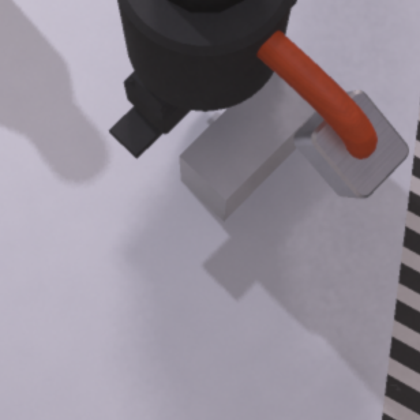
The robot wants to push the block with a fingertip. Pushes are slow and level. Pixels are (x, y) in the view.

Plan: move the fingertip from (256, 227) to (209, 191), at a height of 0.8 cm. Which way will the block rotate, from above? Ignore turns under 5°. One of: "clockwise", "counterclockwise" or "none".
clockwise
